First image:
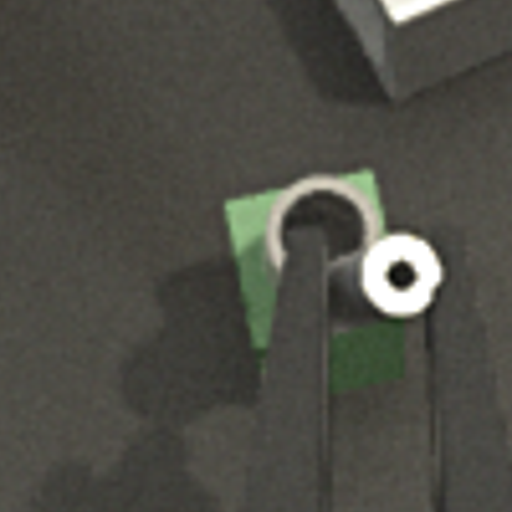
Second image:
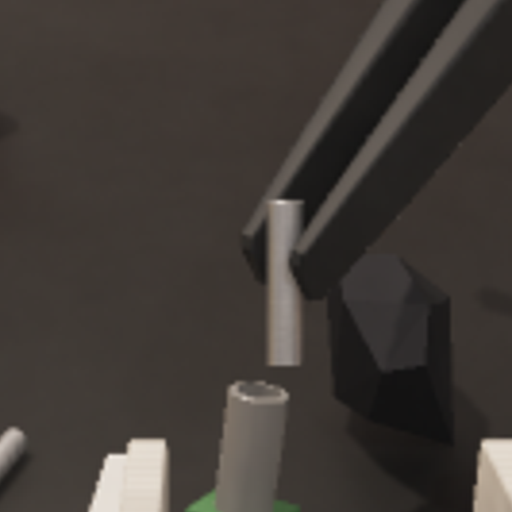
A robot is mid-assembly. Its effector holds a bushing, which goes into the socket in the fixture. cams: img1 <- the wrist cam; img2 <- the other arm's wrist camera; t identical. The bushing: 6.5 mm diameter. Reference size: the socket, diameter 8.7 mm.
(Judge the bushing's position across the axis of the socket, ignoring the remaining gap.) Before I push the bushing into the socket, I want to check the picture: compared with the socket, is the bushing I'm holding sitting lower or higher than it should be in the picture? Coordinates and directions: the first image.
lower
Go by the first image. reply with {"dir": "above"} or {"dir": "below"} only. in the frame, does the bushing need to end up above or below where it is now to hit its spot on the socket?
{"dir": "above"}
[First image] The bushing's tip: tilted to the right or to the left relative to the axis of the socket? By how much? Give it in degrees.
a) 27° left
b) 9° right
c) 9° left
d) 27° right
c
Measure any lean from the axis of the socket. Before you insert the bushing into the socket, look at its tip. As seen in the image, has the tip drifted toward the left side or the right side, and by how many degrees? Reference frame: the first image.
The left side, 9 degrees
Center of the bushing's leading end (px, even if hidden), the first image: (326, 302)
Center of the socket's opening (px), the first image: (323, 233)
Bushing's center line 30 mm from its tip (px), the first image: (400, 275)
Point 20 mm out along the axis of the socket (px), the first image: (331, 206)
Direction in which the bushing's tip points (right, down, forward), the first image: [-0.22, 0.08, 0.97]
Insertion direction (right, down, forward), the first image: [-0.06, 0.09, 0.99]
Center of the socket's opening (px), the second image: (259, 391)
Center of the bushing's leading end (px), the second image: (284, 363)
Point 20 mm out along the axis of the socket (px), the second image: (273, 286)
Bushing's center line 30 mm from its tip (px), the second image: (285, 203)
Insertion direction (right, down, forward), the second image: [-0.11, 0.94, 0.32]
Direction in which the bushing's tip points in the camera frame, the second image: [0.01, 0.98, 0.21]
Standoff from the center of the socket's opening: 0.42 cm
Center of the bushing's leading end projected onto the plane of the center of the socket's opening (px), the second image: (281, 384)
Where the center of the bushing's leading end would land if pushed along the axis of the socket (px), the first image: (324, 306)
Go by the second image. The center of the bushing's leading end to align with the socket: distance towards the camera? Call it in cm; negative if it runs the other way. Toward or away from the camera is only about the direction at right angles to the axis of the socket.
0.60
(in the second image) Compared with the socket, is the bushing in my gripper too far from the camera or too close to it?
It's too far from the camera.
